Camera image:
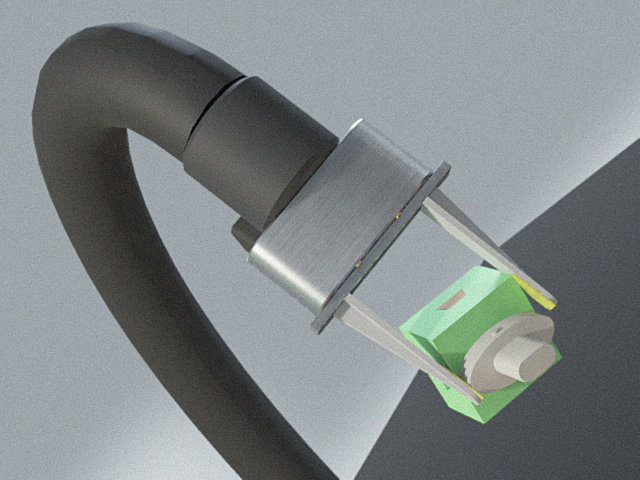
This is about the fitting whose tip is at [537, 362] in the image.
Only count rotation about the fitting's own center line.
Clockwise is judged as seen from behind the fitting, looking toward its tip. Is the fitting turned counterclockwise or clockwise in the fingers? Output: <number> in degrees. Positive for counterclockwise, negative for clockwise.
14
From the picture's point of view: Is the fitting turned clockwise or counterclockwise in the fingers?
clockwise
